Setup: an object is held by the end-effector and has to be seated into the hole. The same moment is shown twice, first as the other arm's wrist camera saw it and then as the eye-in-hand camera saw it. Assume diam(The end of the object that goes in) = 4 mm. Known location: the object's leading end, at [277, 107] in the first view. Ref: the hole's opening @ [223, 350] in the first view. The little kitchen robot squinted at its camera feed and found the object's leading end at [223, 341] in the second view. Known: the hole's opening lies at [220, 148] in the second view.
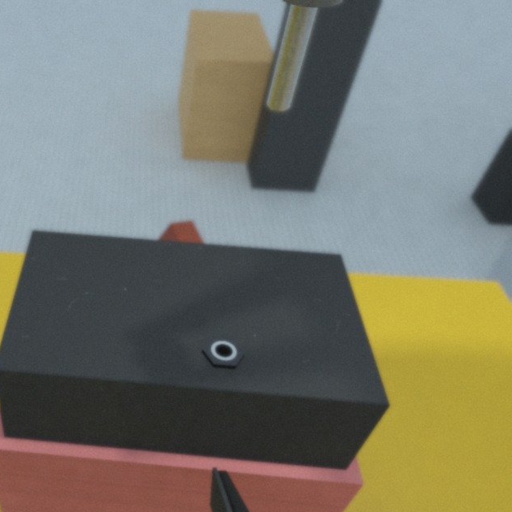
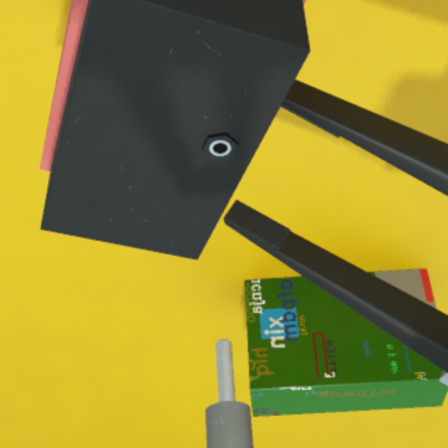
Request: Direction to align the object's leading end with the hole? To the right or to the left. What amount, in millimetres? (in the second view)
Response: right, 0.4 mm

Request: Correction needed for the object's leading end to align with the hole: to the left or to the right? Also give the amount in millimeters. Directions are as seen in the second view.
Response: right, 0.4 mm

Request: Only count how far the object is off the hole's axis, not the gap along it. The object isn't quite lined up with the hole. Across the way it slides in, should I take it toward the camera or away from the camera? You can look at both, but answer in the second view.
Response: toward

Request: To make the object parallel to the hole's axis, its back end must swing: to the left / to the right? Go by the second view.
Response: left
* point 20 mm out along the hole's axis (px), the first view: [240, 293]
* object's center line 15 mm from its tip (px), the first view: [301, 15]
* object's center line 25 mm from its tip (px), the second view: [229, 439]
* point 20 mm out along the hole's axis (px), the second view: [221, 198]
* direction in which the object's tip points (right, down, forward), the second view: [-0.06, -0.82, 0.57]
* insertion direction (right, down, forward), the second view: [-0.03, -0.80, 0.60]
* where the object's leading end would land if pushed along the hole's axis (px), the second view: [218, 155]
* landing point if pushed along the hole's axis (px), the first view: [212, 351]

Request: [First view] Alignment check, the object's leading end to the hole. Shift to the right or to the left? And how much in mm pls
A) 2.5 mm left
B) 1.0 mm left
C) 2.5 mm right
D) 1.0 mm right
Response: C

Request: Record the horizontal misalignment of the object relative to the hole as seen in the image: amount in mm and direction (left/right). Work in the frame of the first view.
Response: 2.5 mm left

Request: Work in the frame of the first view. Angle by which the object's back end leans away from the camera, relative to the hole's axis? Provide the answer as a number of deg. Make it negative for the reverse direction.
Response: -2

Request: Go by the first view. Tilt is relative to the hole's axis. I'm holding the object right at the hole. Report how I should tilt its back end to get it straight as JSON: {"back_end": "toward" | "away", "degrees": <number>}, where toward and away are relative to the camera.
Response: {"back_end": "away", "degrees": 2}
